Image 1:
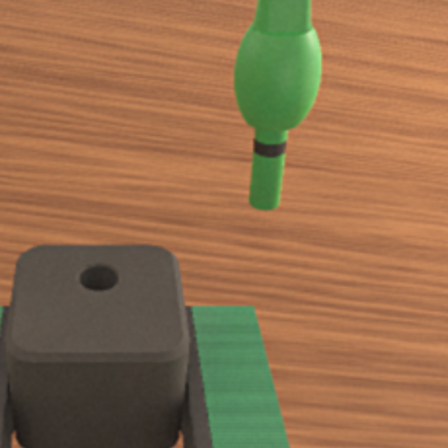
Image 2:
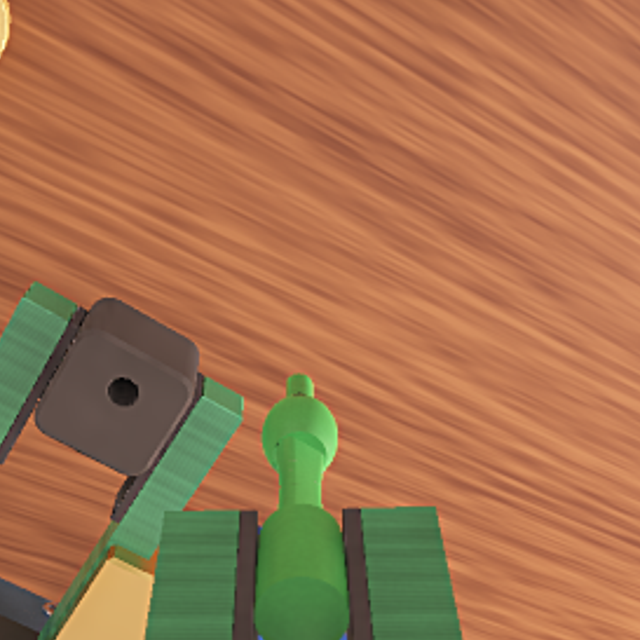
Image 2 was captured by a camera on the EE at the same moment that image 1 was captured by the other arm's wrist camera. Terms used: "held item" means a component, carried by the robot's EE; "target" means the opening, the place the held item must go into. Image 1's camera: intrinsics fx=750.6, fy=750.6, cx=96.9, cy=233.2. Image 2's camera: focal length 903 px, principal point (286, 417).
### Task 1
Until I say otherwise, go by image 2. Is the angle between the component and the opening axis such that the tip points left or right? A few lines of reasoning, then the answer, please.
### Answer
Tip at (299, 385)
50 mm back along its center line: (300, 517)
If it were straight, that would be at (313, 526)
The difference has a component of 14.0 px left
At about 7.05 px/mm, that's 14.0 / 7.05 = 2.0 mm
Its tail end leans asin(2.0 / 50) = 2° that way, so its tip points right
=> Right
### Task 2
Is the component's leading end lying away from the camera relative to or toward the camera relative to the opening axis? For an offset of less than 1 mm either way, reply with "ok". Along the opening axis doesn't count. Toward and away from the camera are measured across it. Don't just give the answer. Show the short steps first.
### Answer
Image 2: tip at (299, 385), opening at (122, 392)
Image 1: tip at (263, 202), opening at (98, 276)
Let g be the gap along the axis, d the offset away from image 2's camera, and s the offset to the right in image 2
s ≈ 33.2 mm
In image 2 it looks -11.9 mm out along the axis: 0.43 g + 0.88 d - 0.2 s = -11.9
In image 1 it looks 12.5 mm out along the axis: 0.77 g - 0.58 d + 0.26 s = 12.5
Solving: g = 0.4 mm, d = -6.2 mm
=> Toward
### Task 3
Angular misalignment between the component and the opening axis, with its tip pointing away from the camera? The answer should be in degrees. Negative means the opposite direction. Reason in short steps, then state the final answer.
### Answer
Tip at (299, 385)
50 mm back along its center line: (300, 517)
If it were straight, that would be at (313, 526)
The difference has a component of 7.2 px toward the camera
At about 6.11 px/mm, that's 7.2 / 6.11 = 1.2 mm
Its tail end leans asin(1.2 / 50) = 1° that way, so its tip points away from the camera
=> 1
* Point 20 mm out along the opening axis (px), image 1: (98, 159)
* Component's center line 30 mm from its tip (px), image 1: (281, 29)
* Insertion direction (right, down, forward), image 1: [0.00, 0.81, 0.59]
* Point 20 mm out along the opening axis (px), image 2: (107, 439)
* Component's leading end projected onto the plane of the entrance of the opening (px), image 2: (299, 384)
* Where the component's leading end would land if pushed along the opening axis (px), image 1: (263, 204)
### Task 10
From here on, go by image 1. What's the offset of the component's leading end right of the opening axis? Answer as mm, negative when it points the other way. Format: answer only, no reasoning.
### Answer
24.7
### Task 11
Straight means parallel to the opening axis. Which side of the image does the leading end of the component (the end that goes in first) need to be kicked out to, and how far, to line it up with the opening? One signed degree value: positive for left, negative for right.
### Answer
3°
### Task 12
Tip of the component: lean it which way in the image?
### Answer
Left
